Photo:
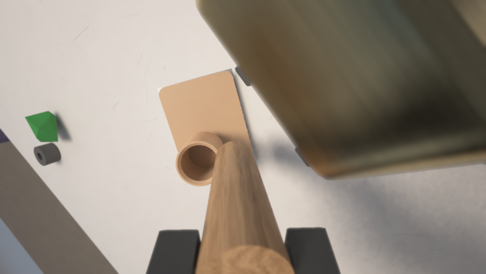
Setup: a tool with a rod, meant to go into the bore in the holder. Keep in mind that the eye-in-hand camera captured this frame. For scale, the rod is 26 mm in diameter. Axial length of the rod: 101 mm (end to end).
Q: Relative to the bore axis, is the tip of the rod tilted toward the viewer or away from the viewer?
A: toward

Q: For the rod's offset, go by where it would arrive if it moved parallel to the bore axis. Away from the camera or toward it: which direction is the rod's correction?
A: Away from the camera.

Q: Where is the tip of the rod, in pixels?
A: (234, 159)

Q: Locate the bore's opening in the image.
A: (199, 164)

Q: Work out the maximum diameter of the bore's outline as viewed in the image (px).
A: 38 px

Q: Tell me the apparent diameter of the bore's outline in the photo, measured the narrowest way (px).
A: 36 px

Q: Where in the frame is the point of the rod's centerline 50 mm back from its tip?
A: (237, 194)

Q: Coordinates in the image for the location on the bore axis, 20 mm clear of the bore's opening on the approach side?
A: (195, 173)

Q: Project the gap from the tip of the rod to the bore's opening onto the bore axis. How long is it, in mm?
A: 8.7 mm

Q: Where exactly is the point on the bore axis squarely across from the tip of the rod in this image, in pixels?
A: (197, 167)

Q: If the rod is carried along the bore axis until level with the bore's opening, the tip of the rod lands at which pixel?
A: (234, 156)
